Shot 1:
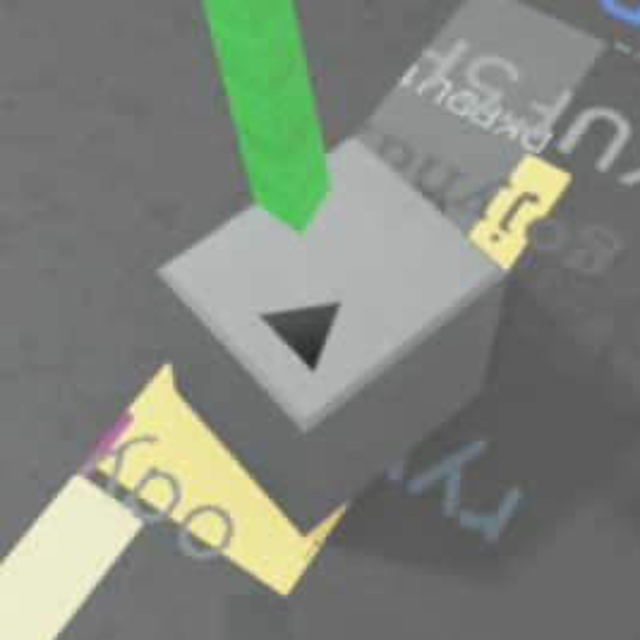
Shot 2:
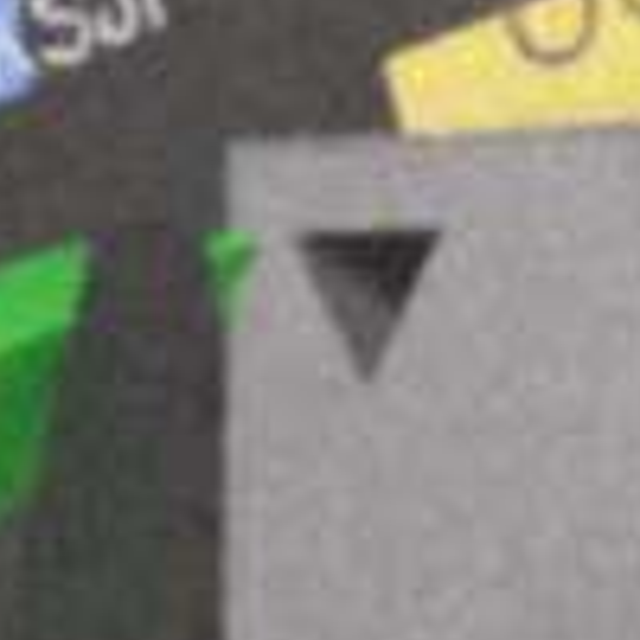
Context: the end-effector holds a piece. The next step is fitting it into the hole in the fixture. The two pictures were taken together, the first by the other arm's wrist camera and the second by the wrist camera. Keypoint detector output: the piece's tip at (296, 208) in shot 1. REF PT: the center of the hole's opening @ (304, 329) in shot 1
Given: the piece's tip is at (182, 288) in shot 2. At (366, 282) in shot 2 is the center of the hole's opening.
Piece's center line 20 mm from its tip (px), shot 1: (266, 84)
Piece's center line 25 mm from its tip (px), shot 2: (112, 320)
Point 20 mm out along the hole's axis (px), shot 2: (238, 290)
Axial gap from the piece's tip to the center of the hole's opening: 31 mm
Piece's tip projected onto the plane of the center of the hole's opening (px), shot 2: (386, 276)
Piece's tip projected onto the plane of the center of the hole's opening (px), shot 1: (295, 323)
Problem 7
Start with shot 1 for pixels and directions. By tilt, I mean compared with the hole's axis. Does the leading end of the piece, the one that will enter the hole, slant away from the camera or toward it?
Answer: toward
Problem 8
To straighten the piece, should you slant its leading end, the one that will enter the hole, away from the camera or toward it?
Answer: away
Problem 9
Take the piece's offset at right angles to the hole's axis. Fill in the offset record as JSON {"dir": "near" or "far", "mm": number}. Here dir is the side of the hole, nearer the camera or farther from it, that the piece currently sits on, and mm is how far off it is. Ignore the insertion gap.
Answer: {"dir": "far", "mm": 1}
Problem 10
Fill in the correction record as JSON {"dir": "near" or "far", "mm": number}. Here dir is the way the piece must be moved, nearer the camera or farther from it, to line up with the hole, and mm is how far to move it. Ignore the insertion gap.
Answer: {"dir": "near", "mm": 1}
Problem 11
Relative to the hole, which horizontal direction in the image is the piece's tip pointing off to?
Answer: Right
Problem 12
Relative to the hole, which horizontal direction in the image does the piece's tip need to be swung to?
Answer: Left
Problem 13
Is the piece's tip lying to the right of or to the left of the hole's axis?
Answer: Left
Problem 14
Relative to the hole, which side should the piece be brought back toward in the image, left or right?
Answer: Right
